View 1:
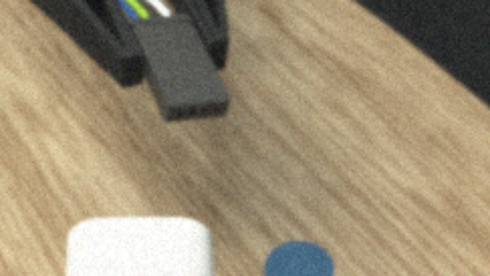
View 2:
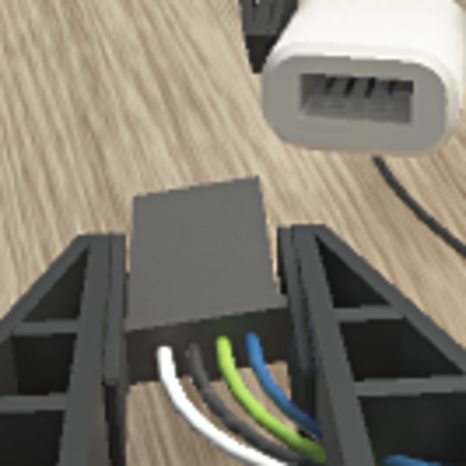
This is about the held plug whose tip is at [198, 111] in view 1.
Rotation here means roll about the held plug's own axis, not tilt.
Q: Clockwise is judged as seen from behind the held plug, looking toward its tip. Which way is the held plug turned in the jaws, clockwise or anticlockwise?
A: Anticlockwise
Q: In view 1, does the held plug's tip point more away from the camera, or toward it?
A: Toward
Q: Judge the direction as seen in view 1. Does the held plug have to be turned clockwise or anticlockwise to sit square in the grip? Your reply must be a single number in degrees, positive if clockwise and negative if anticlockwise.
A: -7
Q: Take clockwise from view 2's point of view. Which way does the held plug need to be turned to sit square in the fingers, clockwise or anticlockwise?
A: Clockwise
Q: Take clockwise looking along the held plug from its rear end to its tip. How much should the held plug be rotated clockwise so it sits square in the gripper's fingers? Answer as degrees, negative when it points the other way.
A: +7
